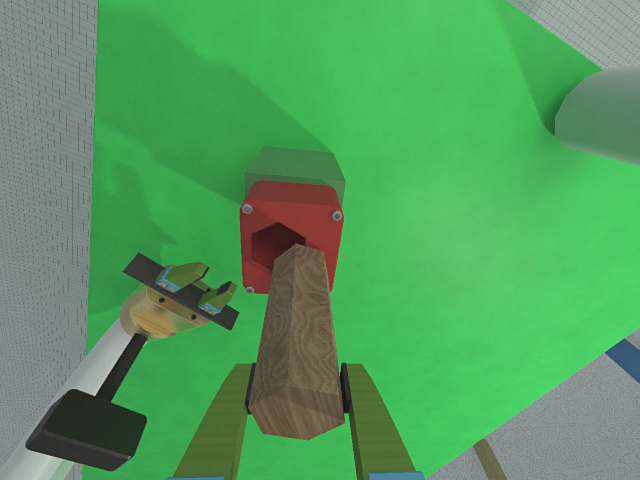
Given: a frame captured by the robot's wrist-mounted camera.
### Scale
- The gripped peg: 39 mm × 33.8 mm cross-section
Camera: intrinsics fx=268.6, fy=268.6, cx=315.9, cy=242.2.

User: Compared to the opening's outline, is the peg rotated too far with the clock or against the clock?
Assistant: against
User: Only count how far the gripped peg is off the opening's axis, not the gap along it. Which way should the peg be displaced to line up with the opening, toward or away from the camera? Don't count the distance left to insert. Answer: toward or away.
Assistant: toward
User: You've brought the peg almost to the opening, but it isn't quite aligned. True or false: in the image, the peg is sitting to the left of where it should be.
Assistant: False
